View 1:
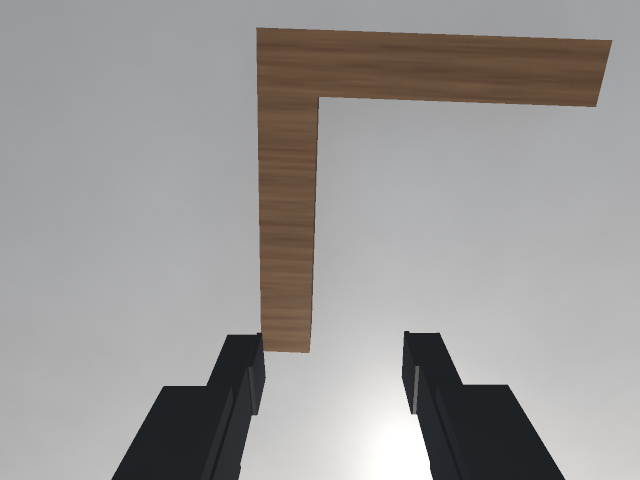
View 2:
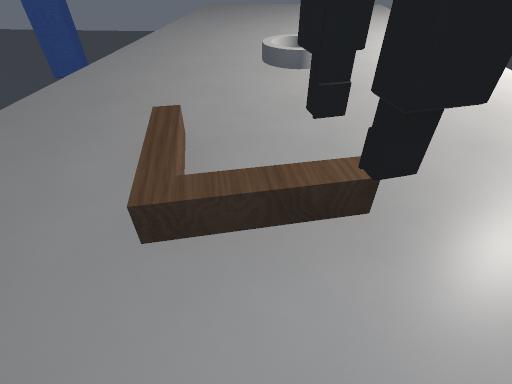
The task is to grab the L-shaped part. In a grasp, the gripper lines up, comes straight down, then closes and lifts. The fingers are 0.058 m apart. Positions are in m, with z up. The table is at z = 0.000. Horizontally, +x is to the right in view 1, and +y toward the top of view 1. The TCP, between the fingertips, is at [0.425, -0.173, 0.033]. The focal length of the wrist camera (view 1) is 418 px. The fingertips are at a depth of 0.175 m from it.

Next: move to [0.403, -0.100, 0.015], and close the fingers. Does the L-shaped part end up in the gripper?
Yes
